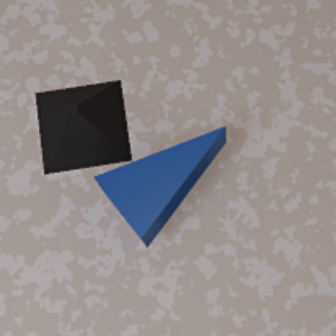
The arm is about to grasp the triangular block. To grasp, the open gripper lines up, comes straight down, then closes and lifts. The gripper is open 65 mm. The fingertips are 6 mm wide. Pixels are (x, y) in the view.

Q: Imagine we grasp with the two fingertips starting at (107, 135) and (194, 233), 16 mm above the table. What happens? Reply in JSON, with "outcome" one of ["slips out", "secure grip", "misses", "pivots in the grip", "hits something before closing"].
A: {"outcome": "secure grip"}
